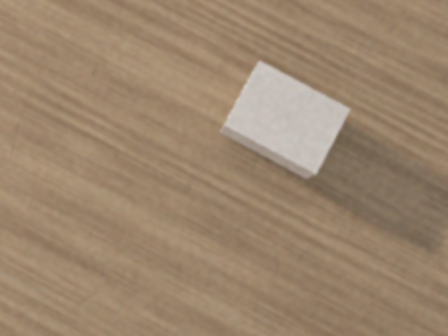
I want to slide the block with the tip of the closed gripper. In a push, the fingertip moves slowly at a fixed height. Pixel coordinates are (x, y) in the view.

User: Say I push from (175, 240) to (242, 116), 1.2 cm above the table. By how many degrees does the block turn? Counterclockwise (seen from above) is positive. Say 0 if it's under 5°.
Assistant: -28
